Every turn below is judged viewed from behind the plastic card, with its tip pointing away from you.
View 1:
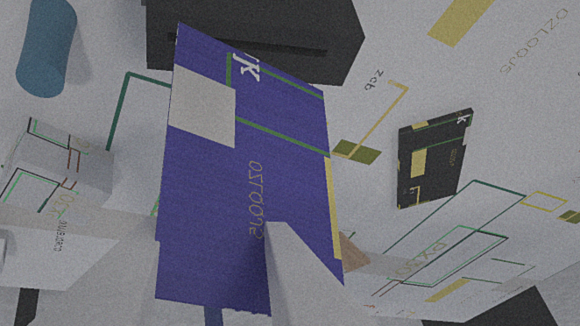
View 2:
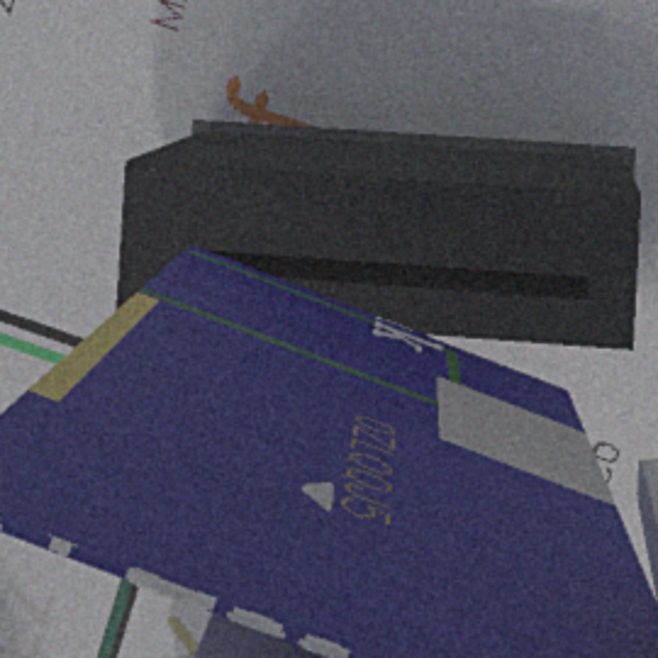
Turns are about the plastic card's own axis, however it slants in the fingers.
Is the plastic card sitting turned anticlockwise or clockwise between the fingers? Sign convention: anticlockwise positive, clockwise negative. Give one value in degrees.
-24
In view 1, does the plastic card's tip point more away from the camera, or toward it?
away
